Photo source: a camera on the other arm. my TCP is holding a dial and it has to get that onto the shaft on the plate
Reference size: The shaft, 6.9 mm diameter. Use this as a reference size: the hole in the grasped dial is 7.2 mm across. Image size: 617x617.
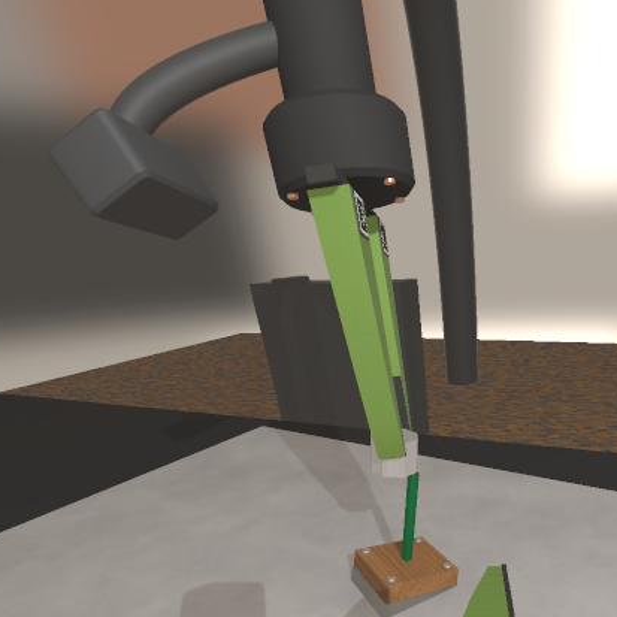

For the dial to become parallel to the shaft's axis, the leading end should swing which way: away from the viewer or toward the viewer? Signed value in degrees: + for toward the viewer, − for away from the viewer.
4
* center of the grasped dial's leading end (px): (393, 468)
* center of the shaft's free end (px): (413, 472)
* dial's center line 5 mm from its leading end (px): (393, 461)
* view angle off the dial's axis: 67°
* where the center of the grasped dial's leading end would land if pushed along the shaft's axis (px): (393, 470)
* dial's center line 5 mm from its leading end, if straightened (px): (394, 461)
